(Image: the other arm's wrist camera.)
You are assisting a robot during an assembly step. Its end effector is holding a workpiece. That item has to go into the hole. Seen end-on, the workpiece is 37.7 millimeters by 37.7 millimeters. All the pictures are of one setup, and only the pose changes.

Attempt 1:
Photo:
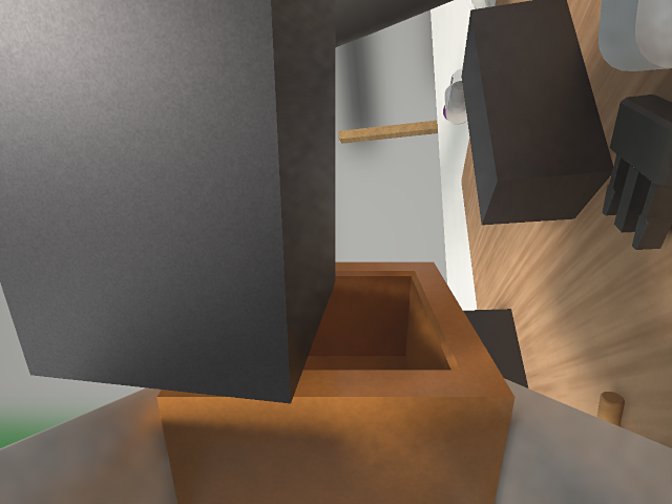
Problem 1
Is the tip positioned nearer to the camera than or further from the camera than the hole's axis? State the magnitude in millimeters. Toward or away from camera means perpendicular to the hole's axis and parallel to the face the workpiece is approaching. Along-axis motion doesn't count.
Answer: nearer, 7.5 mm
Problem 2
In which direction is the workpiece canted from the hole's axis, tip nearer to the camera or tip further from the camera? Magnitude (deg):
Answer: 0°
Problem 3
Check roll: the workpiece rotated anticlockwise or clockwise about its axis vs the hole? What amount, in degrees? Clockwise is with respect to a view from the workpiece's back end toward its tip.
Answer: clockwise, 9°
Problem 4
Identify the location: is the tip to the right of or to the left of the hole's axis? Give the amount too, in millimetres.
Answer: left, 23.0 mm
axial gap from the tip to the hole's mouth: 4.3 mm

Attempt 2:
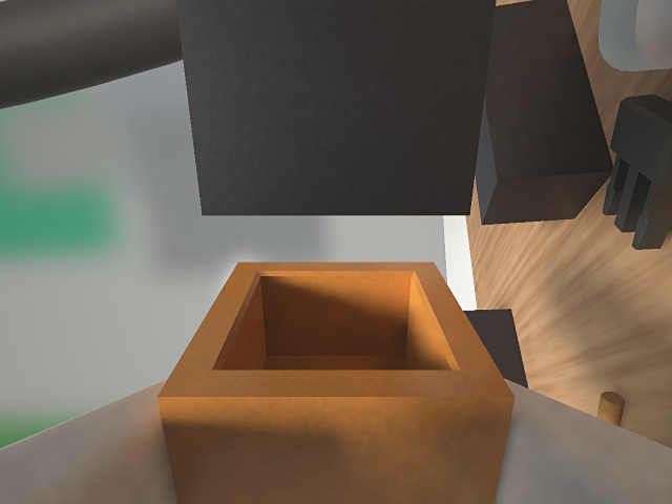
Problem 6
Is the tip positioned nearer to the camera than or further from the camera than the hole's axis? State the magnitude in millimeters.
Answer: 0.0 mm
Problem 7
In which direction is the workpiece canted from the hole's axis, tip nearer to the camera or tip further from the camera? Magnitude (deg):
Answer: 0°
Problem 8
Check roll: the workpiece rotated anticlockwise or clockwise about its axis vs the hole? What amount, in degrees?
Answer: 0°
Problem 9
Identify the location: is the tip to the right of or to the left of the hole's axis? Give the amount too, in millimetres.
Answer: 0.0 mm
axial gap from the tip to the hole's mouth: 25.4 mm

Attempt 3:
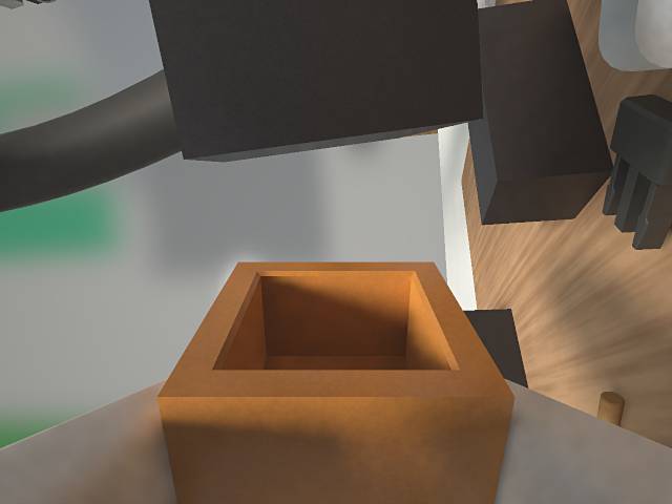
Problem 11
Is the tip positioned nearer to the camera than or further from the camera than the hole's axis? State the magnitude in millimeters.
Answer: nearer, 3.8 mm
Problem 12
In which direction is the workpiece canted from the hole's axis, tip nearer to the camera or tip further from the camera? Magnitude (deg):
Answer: nearer, 8°
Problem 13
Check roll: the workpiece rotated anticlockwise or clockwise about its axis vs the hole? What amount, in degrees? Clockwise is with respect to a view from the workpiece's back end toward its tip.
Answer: anticlockwise, 9°
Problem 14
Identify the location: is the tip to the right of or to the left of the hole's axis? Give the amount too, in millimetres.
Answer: left, 2.3 mm
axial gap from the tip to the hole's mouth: 33.4 mm

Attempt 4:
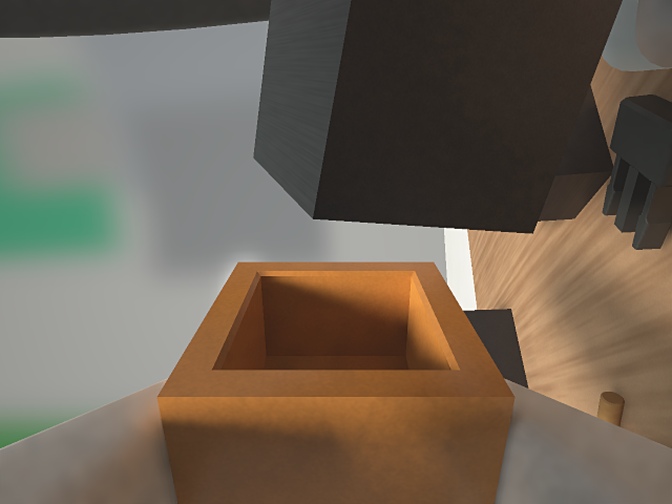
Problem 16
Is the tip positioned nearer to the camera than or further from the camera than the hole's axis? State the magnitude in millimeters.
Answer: nearer, 1.5 mm
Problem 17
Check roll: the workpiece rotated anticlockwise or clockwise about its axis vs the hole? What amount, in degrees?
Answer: anticlockwise, 22°
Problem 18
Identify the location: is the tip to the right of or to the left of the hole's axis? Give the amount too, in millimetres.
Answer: right, 7.6 mm
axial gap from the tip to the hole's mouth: 25.1 mm
